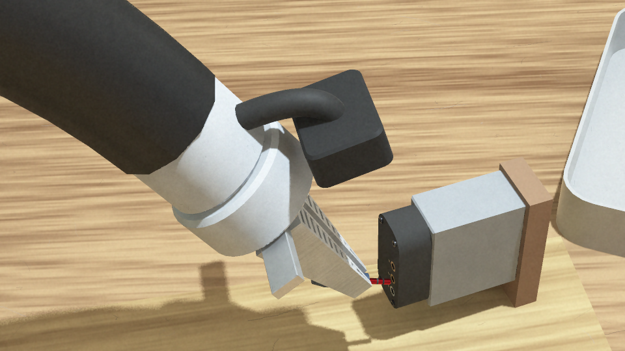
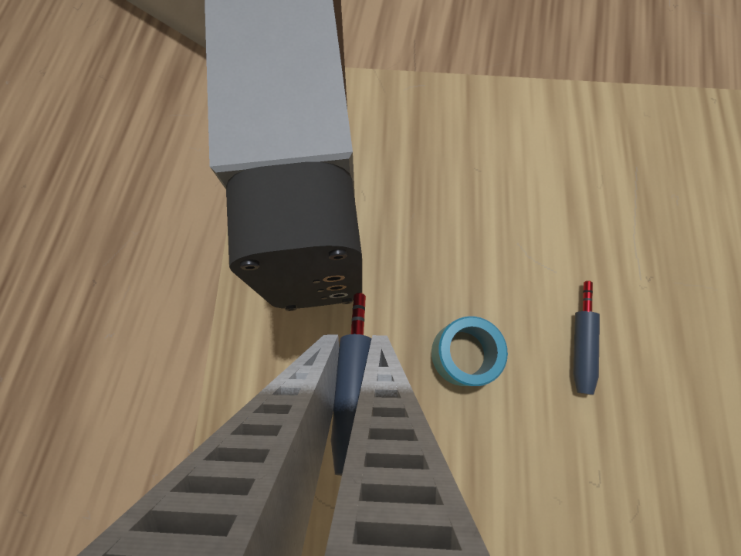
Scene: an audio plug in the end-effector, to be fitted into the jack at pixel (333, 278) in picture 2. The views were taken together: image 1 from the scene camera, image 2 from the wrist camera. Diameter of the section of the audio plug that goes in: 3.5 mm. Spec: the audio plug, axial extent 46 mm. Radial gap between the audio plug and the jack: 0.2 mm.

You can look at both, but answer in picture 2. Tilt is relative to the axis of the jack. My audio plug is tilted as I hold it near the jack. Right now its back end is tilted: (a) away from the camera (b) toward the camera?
b
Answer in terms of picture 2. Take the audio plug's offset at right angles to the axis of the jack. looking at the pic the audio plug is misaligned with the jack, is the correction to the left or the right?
to the left
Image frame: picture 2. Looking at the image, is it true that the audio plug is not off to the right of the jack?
No
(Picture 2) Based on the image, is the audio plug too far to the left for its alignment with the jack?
No
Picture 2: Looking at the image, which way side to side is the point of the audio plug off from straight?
Right
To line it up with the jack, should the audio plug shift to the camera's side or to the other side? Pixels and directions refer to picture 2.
the camera's side
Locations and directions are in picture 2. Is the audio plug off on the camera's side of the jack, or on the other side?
the other side
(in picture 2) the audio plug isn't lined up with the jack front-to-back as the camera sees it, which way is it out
back, away from the camera
